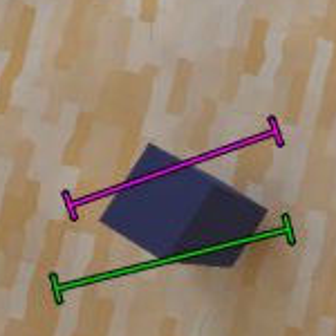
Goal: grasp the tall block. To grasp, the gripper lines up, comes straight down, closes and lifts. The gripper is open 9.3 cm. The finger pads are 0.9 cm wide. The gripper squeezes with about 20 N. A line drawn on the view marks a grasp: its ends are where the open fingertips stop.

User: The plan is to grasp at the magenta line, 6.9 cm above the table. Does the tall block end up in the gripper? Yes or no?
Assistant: No
